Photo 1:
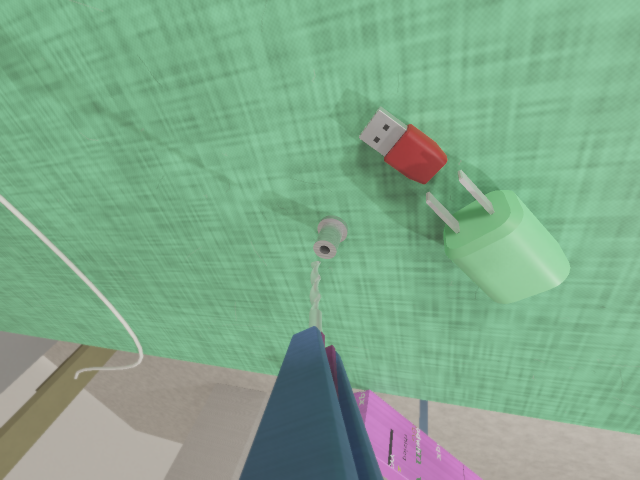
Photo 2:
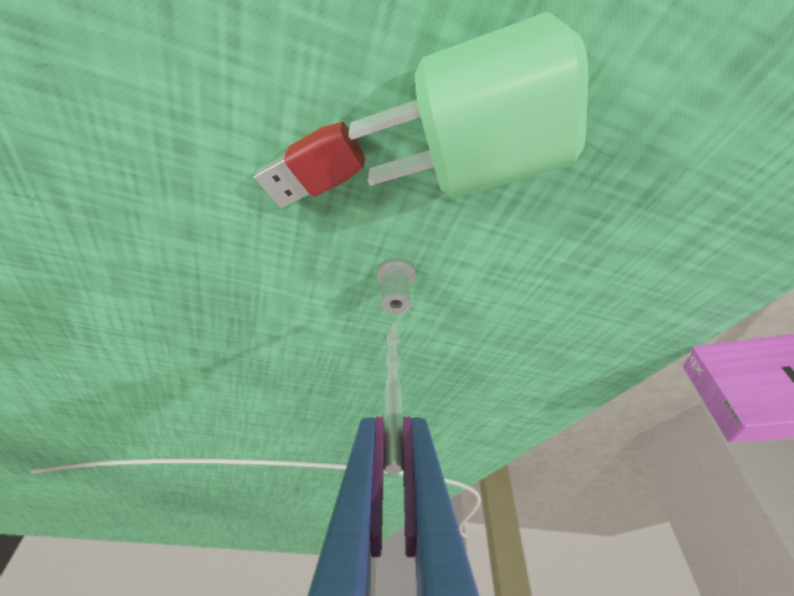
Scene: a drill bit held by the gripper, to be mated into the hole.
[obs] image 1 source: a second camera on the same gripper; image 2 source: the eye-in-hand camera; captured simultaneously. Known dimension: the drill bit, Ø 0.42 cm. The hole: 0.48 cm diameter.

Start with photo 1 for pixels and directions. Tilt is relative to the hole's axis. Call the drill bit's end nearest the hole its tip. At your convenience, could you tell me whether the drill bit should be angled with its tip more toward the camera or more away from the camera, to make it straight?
Toward
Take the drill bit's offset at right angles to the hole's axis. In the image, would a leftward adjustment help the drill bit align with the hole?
No
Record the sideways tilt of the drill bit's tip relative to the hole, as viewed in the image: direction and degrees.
Left, 13°
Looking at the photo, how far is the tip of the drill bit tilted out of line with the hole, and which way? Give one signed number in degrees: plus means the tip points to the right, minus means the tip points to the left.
-13°
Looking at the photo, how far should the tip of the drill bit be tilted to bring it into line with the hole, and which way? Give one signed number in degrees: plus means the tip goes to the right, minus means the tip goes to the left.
13°
